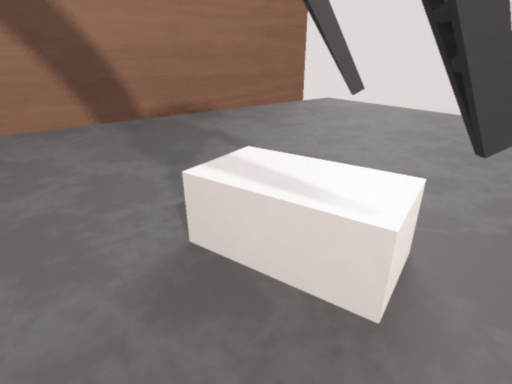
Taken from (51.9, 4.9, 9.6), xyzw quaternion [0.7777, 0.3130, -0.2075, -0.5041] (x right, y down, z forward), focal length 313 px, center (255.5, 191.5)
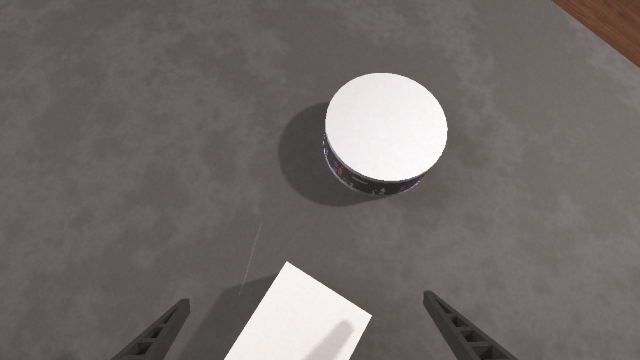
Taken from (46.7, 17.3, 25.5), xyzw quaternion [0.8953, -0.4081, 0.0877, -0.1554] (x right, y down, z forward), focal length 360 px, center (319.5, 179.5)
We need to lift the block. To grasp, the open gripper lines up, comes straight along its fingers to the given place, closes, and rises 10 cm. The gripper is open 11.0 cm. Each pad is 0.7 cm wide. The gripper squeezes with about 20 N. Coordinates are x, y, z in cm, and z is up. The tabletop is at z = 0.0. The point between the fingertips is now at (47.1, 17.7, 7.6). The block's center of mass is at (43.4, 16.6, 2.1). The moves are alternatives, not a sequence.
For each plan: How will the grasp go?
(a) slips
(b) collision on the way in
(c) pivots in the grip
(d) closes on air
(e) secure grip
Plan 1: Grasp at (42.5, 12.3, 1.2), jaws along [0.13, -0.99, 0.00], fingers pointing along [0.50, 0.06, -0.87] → b
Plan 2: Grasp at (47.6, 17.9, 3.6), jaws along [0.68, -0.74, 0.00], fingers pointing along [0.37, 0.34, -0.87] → a
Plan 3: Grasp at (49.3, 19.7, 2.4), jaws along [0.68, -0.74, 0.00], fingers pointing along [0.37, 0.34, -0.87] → a
